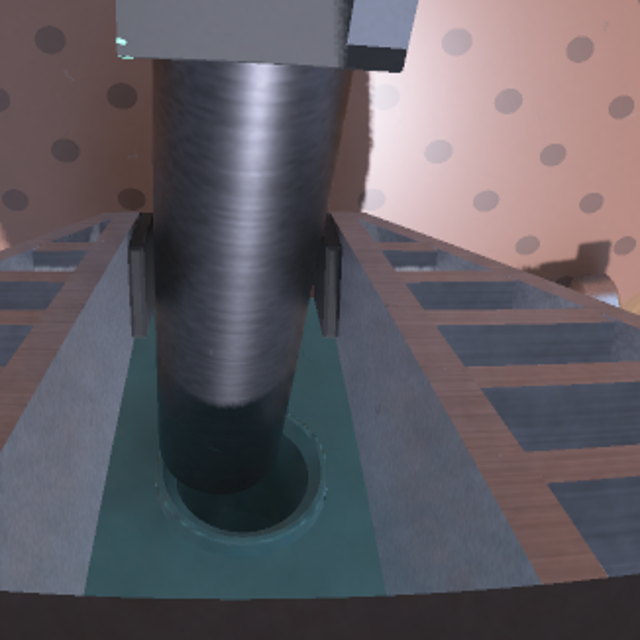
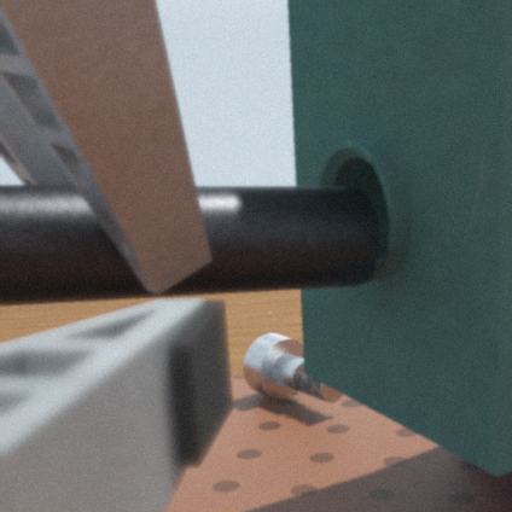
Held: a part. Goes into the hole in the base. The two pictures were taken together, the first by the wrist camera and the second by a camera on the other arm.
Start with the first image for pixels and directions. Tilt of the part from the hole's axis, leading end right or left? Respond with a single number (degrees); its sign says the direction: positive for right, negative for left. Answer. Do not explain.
-2
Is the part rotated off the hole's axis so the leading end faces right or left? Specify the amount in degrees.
Left, 2 degrees
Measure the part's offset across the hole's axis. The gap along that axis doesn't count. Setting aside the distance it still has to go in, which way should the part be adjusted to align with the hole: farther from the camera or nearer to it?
Nearer
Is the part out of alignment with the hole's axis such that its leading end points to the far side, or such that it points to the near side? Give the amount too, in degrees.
Far side, 6 degrees
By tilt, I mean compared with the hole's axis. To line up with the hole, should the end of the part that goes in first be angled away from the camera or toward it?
toward
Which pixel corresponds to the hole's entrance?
(242, 468)
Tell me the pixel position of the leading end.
(218, 440)
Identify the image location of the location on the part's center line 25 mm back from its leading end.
(226, 356)
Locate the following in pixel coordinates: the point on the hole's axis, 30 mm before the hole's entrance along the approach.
(247, 352)
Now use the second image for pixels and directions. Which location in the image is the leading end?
(353, 236)
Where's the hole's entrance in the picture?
(352, 213)
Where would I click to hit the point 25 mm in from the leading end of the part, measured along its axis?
(241, 239)
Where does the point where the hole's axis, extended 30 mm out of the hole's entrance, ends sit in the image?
(221, 231)
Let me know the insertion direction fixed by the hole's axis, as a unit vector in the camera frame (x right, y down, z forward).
[0.78, -0.20, 0.59]
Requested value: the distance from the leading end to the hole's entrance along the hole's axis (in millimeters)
2 mm
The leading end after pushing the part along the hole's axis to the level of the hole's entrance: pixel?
(363, 235)
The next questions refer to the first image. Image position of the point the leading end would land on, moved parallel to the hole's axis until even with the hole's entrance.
(218, 448)
